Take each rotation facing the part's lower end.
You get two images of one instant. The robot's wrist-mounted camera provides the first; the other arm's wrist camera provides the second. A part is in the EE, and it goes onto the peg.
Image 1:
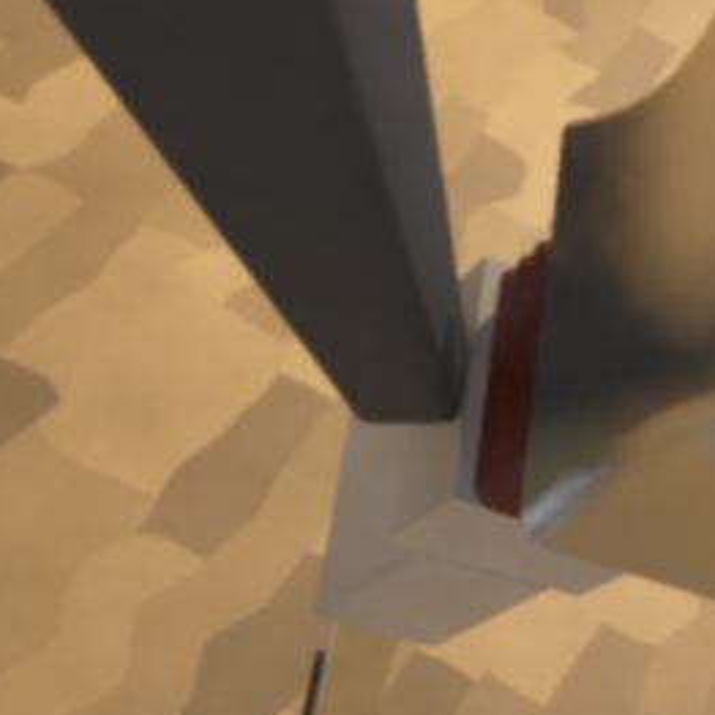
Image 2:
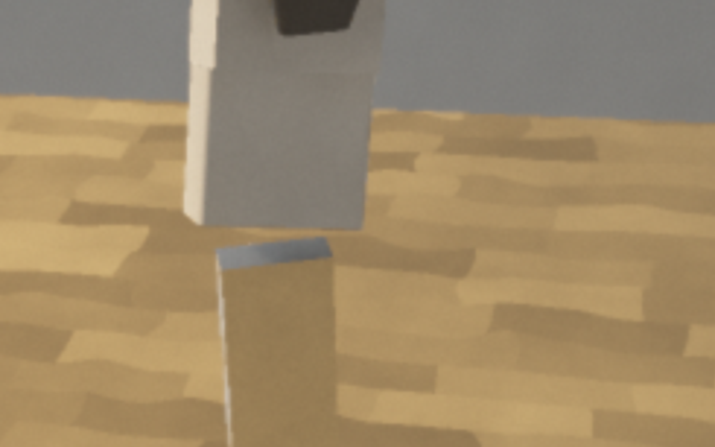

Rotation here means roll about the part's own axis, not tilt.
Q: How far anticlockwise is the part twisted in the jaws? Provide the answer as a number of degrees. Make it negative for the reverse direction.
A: 3
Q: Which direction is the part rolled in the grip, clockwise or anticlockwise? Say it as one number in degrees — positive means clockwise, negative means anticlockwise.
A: -3
